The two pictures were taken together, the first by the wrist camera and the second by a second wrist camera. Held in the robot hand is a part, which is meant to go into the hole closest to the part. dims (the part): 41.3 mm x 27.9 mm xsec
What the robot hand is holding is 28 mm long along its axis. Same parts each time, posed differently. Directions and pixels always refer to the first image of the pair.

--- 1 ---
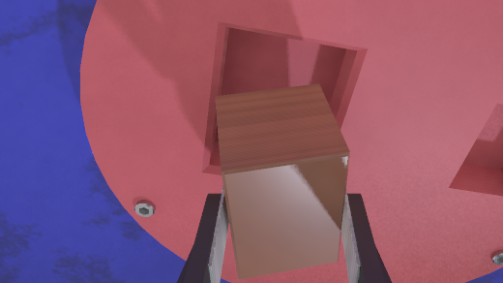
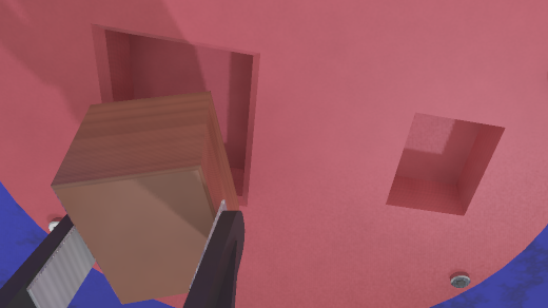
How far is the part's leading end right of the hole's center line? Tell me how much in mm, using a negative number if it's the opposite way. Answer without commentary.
-1.2
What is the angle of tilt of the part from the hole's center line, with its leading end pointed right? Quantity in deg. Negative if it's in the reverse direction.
-11
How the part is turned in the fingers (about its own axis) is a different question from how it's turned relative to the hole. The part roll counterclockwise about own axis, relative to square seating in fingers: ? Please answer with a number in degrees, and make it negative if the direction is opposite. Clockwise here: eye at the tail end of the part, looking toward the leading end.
+1

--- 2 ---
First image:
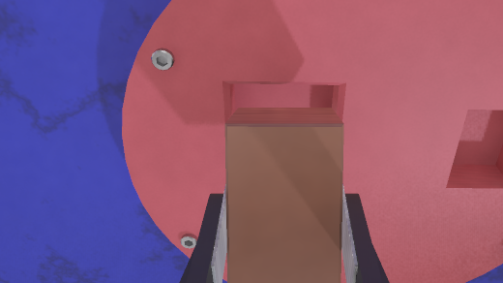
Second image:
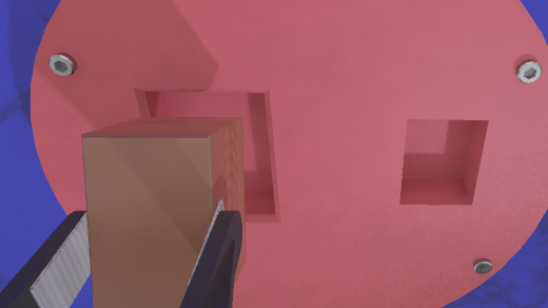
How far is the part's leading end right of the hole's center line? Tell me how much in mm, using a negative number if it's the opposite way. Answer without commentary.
+0.6
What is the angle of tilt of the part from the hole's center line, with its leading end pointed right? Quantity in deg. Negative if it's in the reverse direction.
0
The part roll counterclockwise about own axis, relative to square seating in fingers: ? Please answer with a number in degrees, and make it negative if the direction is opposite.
0

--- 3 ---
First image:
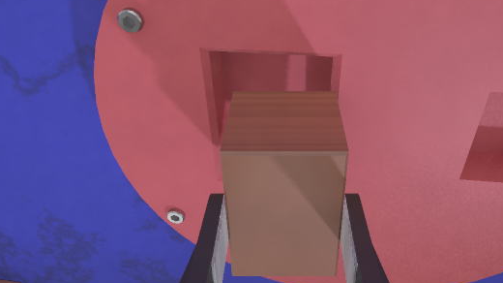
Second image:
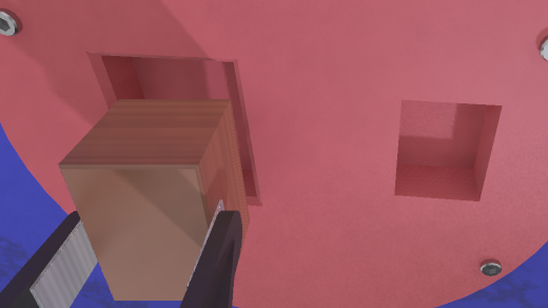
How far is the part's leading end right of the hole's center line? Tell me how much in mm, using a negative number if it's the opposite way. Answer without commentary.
+5.2
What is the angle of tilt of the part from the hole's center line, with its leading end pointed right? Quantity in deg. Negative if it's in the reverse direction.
-5
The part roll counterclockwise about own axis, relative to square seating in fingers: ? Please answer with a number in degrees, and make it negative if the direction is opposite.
0

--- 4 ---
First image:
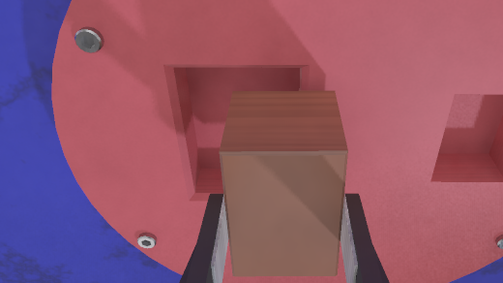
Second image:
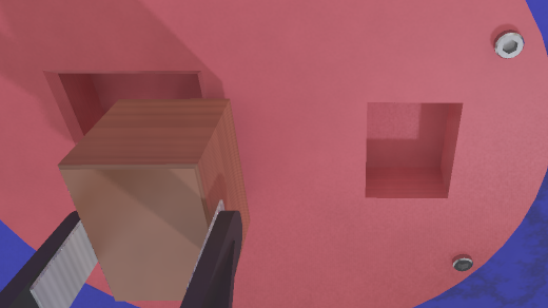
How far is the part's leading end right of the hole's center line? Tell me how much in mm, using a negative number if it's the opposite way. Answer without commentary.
+13.0
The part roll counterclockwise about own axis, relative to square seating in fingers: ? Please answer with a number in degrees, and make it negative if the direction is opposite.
0

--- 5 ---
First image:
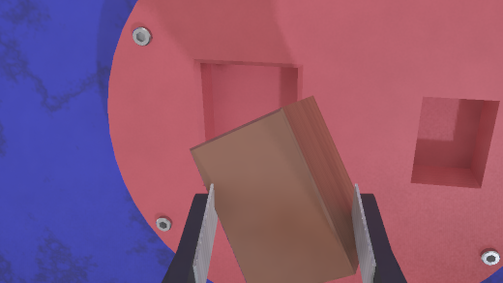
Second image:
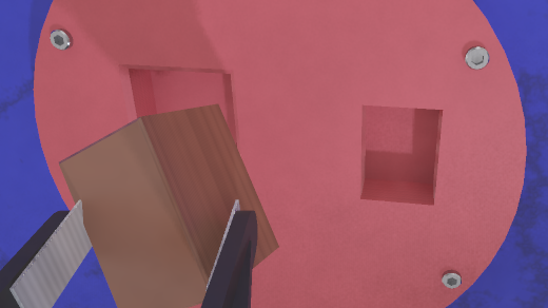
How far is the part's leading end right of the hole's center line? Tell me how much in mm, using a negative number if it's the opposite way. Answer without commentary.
+21.6
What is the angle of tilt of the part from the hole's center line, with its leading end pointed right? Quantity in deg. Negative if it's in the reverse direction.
+16
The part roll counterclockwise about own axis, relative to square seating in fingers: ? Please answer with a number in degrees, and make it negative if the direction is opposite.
+25

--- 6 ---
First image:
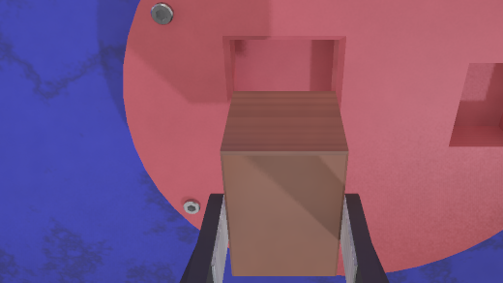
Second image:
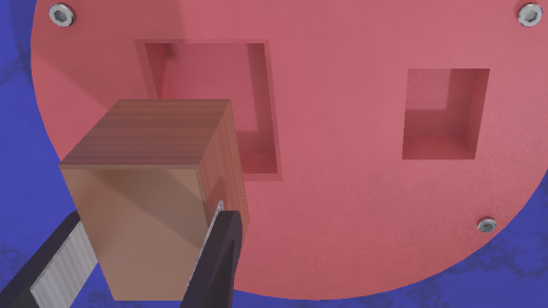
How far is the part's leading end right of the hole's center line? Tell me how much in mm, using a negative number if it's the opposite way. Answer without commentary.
0.0
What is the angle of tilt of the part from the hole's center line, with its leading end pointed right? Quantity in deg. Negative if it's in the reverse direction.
0
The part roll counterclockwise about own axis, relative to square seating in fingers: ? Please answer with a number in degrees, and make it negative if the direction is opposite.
0
